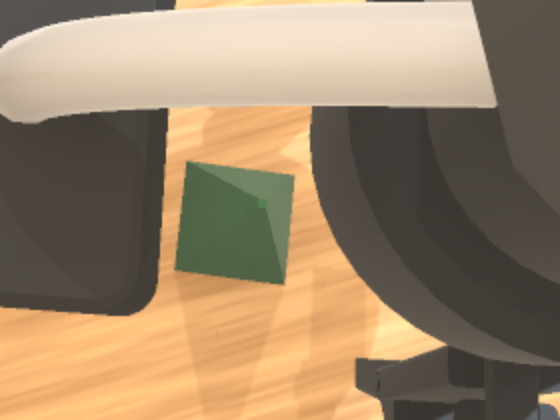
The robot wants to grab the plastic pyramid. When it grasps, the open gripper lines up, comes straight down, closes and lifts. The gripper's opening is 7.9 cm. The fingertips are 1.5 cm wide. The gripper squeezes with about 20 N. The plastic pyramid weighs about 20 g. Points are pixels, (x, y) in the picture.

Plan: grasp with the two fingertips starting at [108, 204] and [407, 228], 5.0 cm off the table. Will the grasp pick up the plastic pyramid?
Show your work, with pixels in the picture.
Way in: clear.
The fingers overlap it by 0.7 cm from their tips.
Width at the pads: 0.5 cm
Once gripped, the pads press on it about 15° from head-on.
Weight: about 20 g
Center of mass: [241, 217], 0.0 cm horizontally from the middle of where it's gripped
The pads can hold that.
Answer: Yes
